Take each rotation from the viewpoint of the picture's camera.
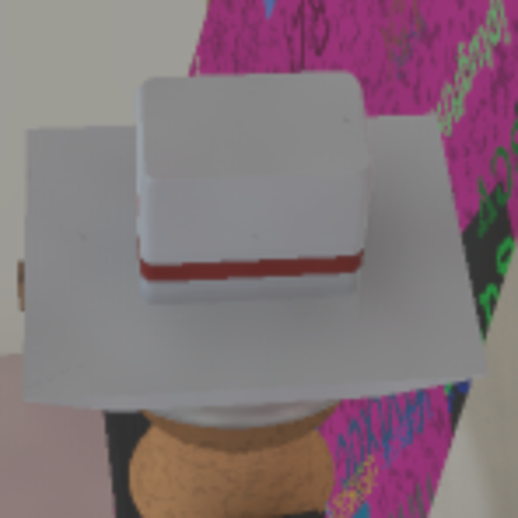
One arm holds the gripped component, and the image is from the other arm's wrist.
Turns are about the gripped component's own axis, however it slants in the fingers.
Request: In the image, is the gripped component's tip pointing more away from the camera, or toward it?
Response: Toward

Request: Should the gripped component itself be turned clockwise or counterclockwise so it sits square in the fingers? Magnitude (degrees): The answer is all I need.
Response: Counterclockwise, 5°

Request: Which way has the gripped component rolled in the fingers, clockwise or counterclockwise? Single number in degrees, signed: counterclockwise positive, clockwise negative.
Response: -5
